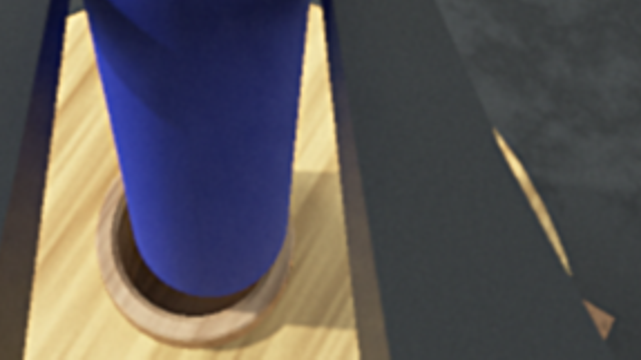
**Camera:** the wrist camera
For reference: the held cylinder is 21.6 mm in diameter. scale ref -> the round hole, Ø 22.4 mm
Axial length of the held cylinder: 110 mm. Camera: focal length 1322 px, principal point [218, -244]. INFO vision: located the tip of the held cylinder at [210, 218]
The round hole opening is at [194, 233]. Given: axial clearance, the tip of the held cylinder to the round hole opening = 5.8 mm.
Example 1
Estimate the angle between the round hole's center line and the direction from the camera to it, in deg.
16°

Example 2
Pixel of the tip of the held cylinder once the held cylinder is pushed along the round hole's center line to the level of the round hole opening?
[211, 230]

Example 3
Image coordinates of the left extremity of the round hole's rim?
[117, 240]

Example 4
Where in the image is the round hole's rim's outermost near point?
[200, 315]

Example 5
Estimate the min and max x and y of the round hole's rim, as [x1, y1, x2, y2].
[117, 156, 272, 315]

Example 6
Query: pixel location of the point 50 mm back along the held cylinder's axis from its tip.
[202, 82]

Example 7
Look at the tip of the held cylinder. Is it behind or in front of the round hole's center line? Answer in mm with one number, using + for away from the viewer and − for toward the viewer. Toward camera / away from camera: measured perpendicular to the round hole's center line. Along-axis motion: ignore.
0.2

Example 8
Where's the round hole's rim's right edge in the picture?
[272, 226]

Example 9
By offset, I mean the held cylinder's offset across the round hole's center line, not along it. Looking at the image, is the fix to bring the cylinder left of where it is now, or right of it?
The fix is to bring it left.

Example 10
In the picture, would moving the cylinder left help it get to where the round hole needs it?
Yes

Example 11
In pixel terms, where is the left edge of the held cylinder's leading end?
[146, 224]

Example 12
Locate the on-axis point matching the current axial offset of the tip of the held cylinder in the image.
[193, 221]

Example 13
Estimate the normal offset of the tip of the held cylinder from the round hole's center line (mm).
2.4 mm
